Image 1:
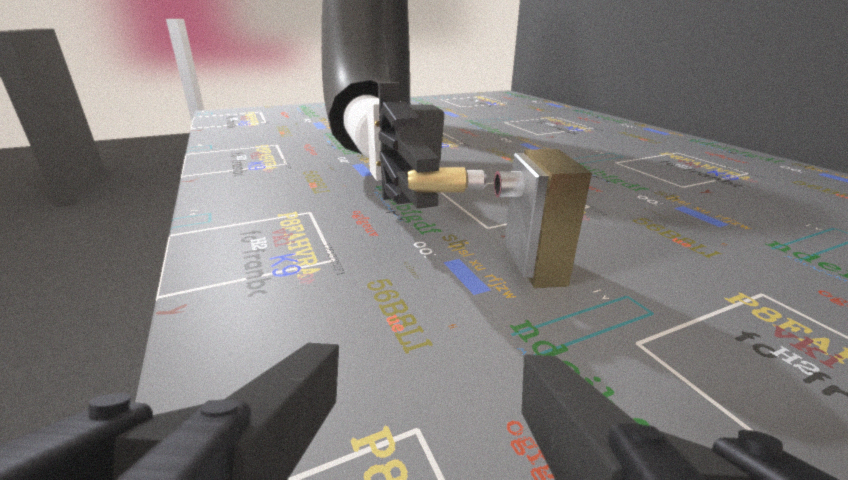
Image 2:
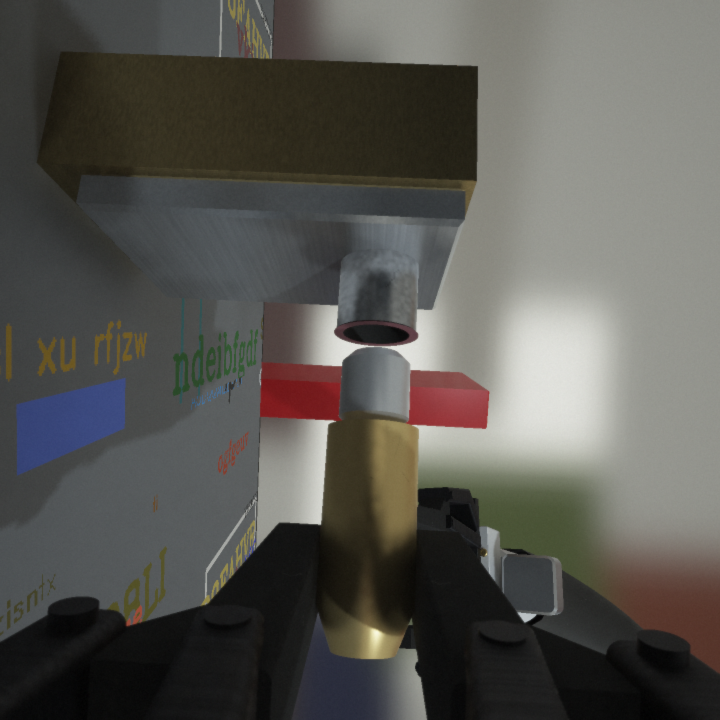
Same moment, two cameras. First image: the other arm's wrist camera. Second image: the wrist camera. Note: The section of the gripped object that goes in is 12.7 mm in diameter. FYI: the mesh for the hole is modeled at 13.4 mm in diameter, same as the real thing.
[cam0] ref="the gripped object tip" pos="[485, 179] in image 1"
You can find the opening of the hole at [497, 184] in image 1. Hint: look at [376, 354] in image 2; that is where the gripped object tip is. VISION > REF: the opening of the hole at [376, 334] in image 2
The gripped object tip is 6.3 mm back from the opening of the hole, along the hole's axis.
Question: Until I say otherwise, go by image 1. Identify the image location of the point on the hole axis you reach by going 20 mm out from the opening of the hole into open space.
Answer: [466, 185]
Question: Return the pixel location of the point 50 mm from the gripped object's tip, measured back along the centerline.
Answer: [409, 180]
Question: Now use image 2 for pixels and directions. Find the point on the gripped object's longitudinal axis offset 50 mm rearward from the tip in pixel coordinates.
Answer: [363, 649]
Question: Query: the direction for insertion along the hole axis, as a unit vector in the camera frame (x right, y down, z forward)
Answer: [0.06, -0.97, 0.24]
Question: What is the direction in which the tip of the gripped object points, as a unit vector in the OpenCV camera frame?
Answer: [0.05, -0.95, 0.29]
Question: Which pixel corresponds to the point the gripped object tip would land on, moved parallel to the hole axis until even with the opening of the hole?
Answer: [378, 322]
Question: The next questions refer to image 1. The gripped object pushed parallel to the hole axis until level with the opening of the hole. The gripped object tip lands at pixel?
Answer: [494, 179]
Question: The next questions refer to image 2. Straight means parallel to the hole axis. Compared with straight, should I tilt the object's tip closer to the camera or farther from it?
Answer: Closer to the camera.
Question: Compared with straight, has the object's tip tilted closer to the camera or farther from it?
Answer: Farther from the camera.
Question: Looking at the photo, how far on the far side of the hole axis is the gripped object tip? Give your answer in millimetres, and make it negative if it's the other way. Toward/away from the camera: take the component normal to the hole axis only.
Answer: -7.9
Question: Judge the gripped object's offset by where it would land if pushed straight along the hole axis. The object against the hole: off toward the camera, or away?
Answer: toward the camera
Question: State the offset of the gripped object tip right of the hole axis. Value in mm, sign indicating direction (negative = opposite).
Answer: 0.3
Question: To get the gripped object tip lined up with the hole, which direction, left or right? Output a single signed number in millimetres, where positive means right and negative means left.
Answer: -0.3
